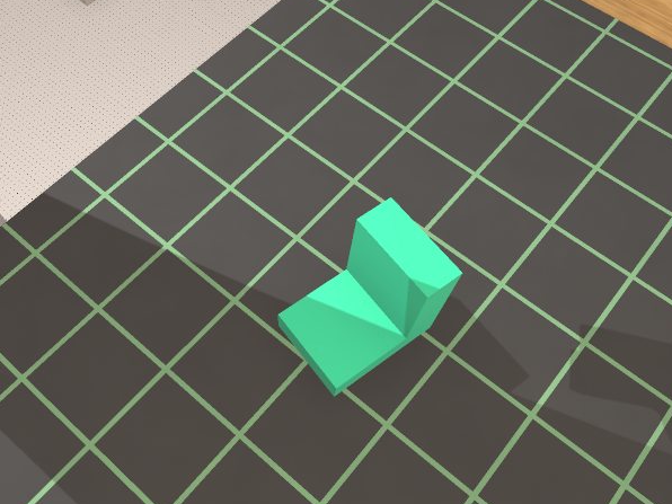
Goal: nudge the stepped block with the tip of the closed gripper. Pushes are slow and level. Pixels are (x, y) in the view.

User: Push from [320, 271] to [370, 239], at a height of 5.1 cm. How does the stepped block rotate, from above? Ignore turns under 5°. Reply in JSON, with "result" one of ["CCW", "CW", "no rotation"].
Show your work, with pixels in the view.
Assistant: In the view, it goes mostly right.
The center of mass is at [376, 296]. Projected to the push's height, it's at [383, 276].
The push's line passes above the center of mass.
Pushing right, above the center of mass, turns it clockwise.
Answer: {"result": "CW"}
